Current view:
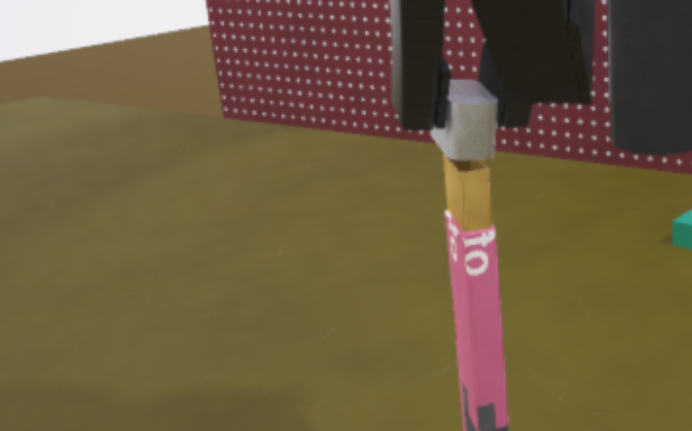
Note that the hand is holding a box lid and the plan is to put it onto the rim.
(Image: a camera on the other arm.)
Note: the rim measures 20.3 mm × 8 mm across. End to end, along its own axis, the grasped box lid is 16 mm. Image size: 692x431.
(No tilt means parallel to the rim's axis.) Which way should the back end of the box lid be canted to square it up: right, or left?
It should be canted left.
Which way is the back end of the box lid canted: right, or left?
It's canted right.
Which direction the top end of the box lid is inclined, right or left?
It is inclined to the right.
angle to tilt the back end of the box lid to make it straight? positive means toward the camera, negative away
-2°
